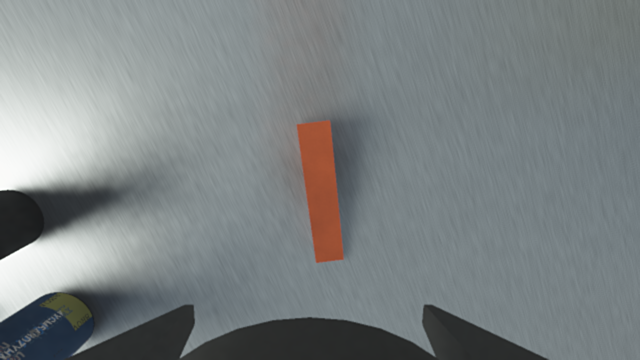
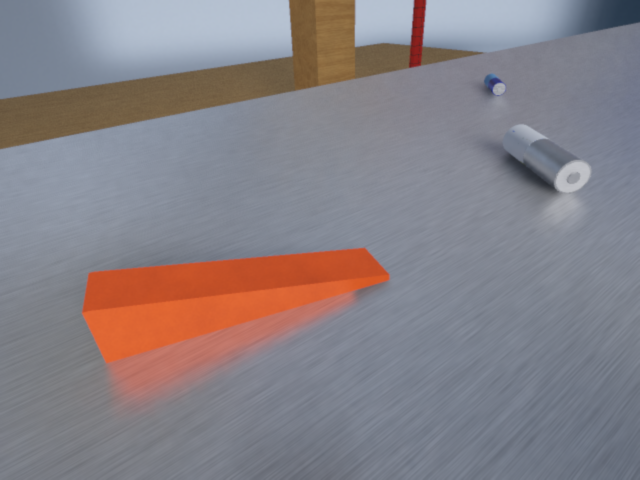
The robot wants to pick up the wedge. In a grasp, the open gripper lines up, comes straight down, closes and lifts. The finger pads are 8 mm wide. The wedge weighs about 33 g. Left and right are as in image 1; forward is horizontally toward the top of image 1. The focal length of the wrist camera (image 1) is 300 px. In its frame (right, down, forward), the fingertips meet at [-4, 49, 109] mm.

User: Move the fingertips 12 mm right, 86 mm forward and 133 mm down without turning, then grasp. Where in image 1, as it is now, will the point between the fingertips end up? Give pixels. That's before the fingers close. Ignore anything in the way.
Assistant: [327, 99]

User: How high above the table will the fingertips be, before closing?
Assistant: 4 mm

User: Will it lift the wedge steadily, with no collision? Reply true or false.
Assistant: false
